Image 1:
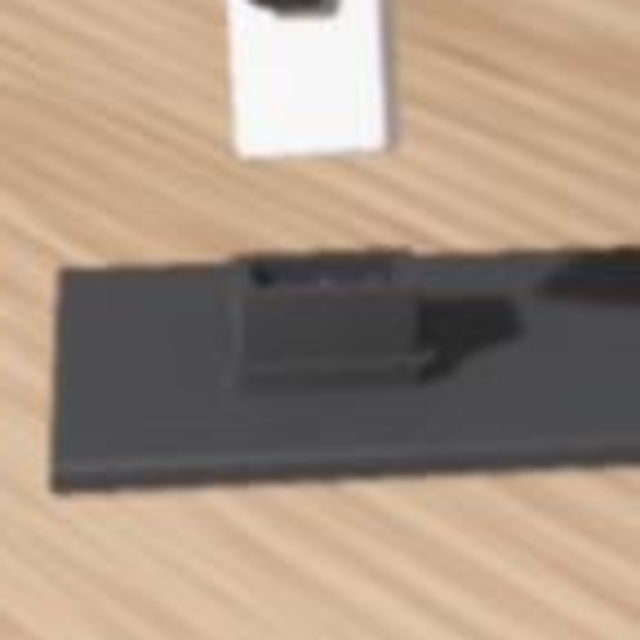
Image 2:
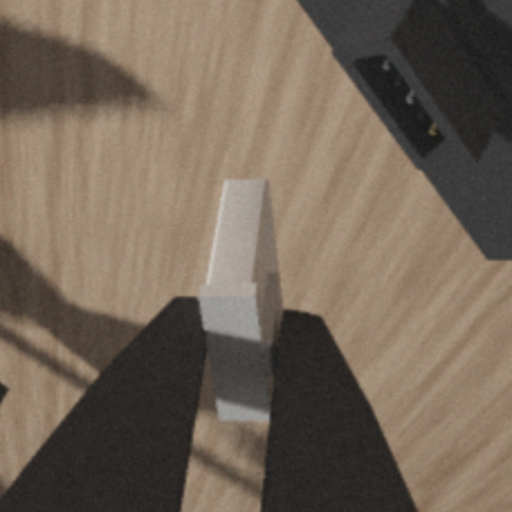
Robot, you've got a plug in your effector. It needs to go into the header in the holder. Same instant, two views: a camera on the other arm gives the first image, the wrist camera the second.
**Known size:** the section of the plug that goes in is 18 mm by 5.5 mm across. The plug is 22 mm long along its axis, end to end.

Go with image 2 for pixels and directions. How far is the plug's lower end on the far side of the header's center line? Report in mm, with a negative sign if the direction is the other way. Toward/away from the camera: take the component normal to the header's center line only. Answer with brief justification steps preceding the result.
Image 2: leading end at (253, 234), header at (405, 109)
Image 1: leading end at (320, 152), header at (326, 270)
Let g be the gap along the axis, d the offset away from image 2's camera, and s the offset to the right in image 2
s ≈ -8.4 mm
In image 2 it looks 23.0 mm out along the axis: 0.81 g + 0.59 d + 0.02 s = 23.0
In image 1 it looks 13.3 mm out along the axis: 0.85 g - 0.39 d + 0.35 s = 13.3
Solving: g = 22.8 mm, d = 8.0 mm
=> 8.0
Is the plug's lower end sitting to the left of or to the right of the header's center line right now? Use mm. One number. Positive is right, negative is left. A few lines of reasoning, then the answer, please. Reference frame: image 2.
Leading end at (253, 234), header at (405, 109)
Gap along the axis ≈ 22.7 mm
Pushed straight in, it lands at (332, 107)
Its miss has a component of 62.9 px left
Scale that way ≈ 7.54 px/mm
Offset = 62.9 / 7.54 = 8.3 mm
=> -8.3
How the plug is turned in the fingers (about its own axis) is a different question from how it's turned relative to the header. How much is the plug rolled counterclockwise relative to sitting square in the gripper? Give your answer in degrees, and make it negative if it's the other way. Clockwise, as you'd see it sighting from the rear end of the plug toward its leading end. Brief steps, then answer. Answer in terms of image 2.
Across its leading end, its midline runs from (232, 235) to (275, 234)
Square in the fingers, that would run from (232, 232) to (275, 237)
So it's rolled about 11° counterclockwise
=> 11
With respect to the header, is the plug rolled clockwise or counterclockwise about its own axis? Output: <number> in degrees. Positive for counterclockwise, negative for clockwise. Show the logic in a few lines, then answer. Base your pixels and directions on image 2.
Across its leading end, its midline runs from (232, 235) to (275, 234)
Matched to the header, that would run from (235, 243) to (271, 226)
So it's rolled about 29° clockwise
=> -29
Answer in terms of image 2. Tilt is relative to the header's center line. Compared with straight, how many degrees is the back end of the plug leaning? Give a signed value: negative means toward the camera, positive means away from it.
-25°
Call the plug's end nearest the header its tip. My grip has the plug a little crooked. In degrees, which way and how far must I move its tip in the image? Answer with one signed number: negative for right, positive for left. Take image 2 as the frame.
-16°
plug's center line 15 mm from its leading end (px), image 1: (312, 16)
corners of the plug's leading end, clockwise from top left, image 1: (237, 157), (384, 147), (403, 147), (259, 156)
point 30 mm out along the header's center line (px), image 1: (327, 47)
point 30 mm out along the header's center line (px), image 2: (300, 291)
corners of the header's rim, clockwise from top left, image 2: (349, 60), (386, 53), (458, 156), (422, 159)
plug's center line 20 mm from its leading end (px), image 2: (238, 349)
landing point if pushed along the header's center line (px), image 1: (319, 322)
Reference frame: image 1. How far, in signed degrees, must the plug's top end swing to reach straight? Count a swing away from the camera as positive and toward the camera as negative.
-29°
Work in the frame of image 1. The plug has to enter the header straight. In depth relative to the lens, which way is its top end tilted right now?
Away from the lens
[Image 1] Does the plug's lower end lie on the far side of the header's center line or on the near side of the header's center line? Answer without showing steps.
near side
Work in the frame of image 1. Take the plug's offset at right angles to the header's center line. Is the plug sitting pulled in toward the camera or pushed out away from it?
Pulled in toward the camera, 11.7 mm.
